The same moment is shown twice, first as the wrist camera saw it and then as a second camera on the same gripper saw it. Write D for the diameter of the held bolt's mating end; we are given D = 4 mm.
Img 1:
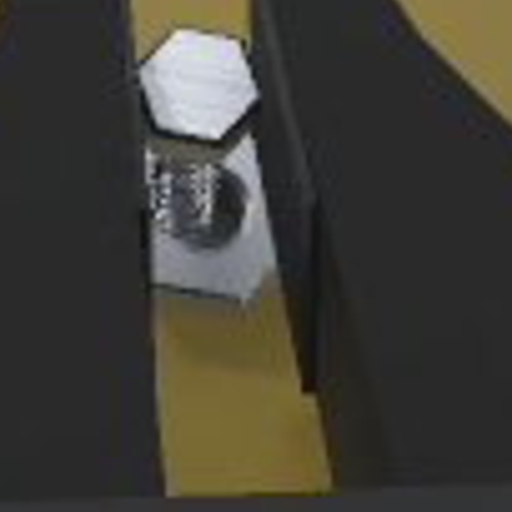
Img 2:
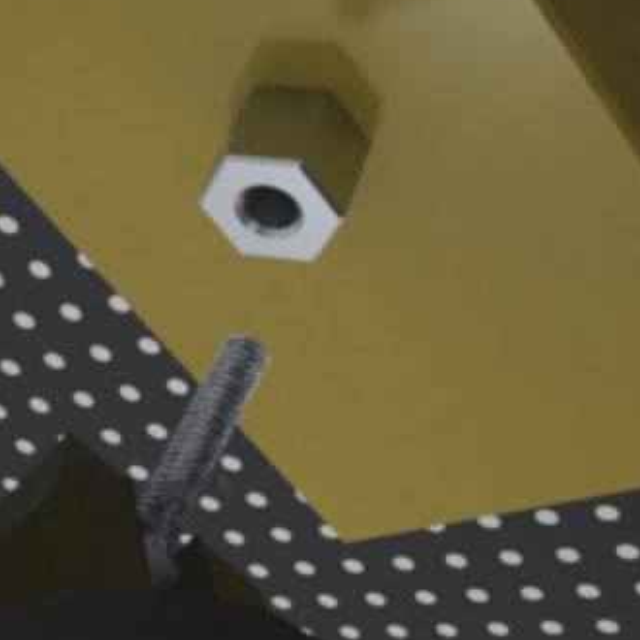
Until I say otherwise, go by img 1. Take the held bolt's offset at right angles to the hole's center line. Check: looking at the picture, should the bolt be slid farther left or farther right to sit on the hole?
Farther right
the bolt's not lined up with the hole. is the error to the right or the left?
to the left
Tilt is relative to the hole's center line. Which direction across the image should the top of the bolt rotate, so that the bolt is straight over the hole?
Left
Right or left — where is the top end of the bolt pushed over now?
It is pushed over to the right.
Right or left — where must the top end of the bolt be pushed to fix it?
It must be pushed to the left.
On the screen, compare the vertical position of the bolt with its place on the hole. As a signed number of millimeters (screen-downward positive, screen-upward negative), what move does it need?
-2.6 mm
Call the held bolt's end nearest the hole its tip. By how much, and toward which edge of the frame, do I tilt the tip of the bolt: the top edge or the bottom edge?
6° toward the top edge
